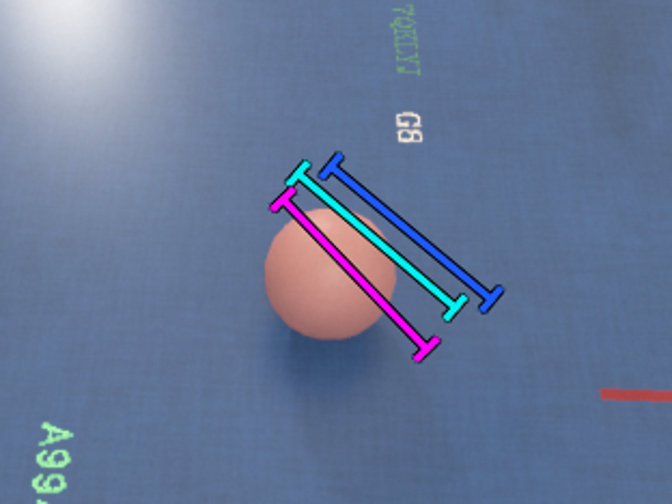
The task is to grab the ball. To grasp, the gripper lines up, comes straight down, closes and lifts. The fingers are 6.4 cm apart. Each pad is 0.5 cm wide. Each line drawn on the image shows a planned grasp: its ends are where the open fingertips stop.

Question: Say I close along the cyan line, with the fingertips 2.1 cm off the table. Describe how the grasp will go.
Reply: It slips out as the fingers close.
